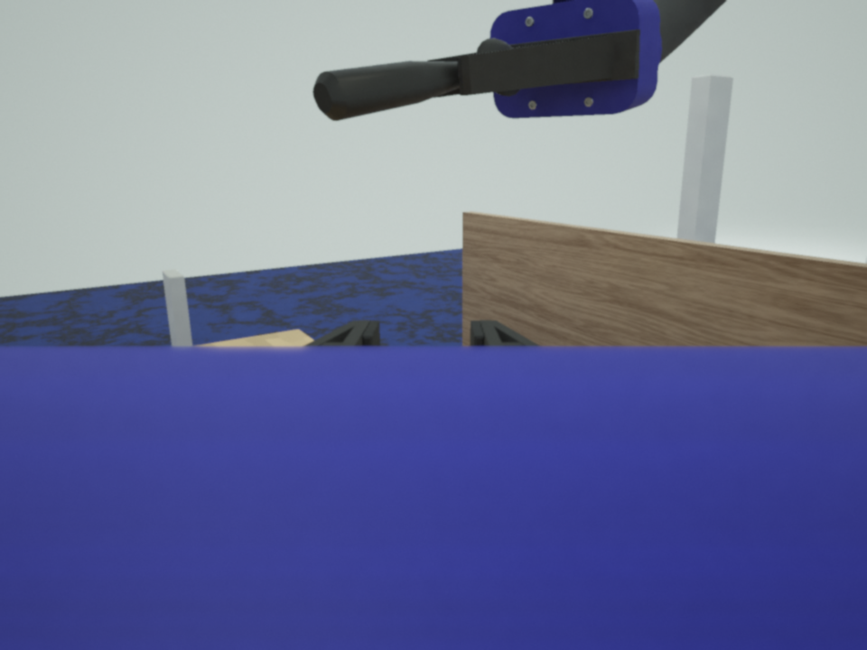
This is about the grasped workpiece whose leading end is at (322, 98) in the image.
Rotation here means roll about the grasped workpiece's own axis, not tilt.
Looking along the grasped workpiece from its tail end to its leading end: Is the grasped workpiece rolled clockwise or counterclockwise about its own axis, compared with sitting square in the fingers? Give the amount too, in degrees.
clockwise, 20 deg
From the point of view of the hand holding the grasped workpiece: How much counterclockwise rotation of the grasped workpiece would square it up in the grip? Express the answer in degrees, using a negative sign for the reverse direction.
20
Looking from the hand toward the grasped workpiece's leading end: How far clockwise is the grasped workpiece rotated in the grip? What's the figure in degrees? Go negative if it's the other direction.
20
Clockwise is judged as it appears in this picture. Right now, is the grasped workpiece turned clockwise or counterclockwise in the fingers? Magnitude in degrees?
counterclockwise, 20 deg
